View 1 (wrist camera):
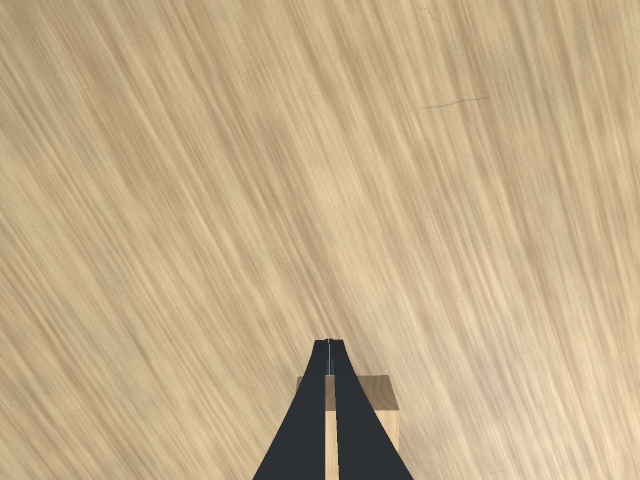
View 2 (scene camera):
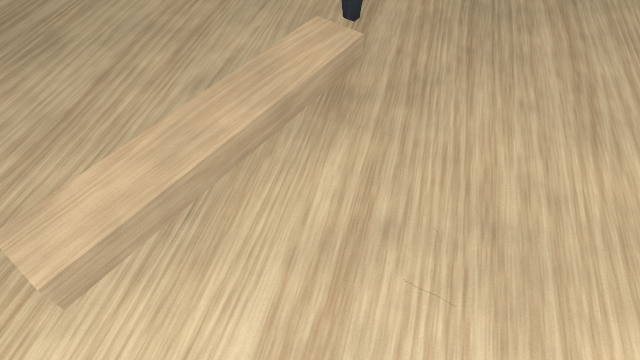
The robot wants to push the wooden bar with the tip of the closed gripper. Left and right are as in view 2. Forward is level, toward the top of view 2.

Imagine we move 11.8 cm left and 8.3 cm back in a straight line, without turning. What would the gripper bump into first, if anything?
The wooden bar
